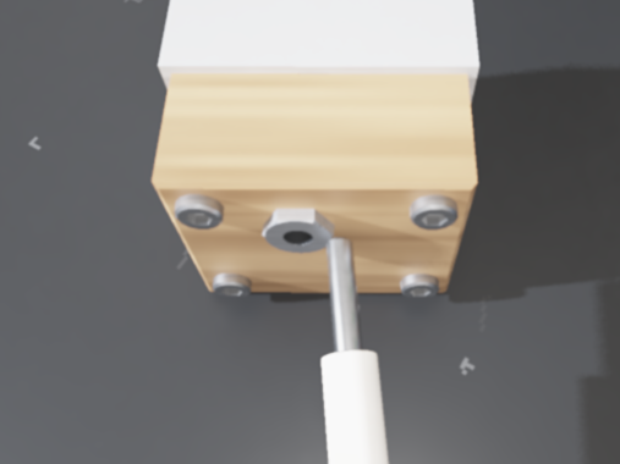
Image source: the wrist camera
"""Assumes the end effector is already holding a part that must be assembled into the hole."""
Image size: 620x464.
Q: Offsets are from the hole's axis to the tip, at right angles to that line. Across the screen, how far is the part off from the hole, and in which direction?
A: 6.2 mm to the right
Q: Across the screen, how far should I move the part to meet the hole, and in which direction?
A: 6.2 mm to the left
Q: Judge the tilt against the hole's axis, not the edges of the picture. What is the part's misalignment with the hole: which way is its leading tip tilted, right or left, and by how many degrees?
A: Left, 6 degrees
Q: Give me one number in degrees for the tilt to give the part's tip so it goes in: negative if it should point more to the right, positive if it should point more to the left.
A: -6°
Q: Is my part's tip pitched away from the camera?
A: No.
